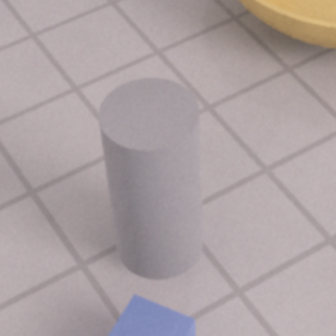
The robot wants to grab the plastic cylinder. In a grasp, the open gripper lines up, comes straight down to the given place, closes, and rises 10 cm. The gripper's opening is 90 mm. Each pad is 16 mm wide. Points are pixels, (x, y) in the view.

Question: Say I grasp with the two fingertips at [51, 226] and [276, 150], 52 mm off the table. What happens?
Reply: It's held firmly, and lifts cleanly.
